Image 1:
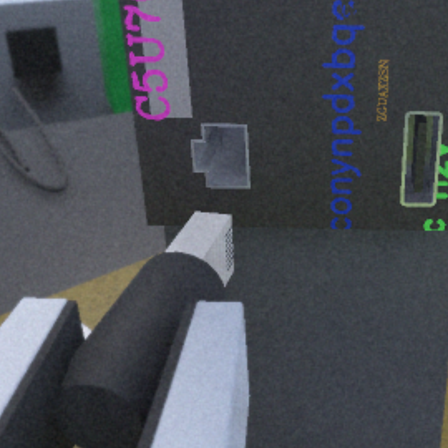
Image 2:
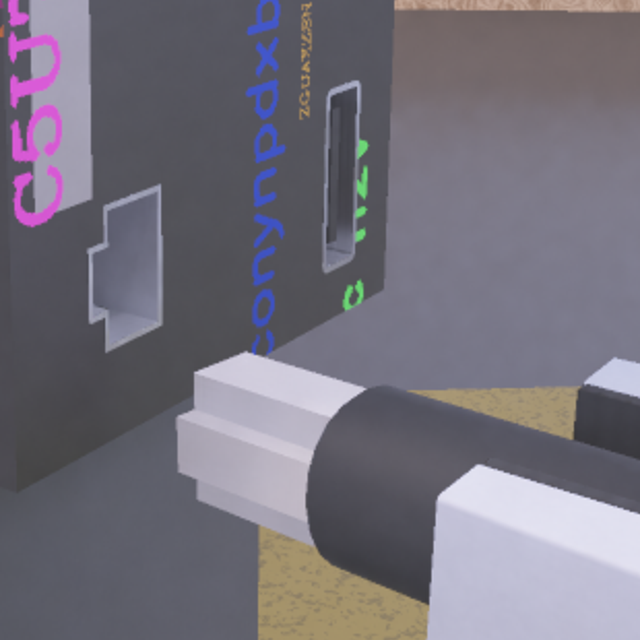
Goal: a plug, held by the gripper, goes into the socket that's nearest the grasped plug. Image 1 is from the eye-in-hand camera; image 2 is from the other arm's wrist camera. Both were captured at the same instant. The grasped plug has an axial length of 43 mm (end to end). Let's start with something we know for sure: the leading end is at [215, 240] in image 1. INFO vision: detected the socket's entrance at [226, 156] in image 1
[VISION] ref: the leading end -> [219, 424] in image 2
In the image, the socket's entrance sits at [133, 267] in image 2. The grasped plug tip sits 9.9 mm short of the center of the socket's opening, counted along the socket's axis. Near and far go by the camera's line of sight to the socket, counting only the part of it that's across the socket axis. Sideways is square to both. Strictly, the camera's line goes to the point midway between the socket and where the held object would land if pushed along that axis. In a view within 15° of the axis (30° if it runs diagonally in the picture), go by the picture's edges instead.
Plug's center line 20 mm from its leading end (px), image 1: [171, 308]
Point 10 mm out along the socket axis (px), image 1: [216, 182]
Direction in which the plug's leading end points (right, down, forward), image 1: [0.16, -0.37, 0.91]
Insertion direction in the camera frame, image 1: [0.01, -0.42, 0.91]
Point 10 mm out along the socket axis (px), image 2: [228, 290]
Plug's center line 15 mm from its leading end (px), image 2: [360, 474]
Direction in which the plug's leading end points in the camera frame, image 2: [-0.64, -0.15, 0.75]
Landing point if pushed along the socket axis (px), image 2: [127, 397]
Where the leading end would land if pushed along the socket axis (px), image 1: [225, 212]

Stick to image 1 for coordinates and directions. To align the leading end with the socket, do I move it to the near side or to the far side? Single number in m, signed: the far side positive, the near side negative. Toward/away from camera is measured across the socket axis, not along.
-0.0117

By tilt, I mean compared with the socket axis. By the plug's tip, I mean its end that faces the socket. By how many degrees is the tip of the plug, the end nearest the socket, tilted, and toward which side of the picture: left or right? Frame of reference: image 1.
9° to the right
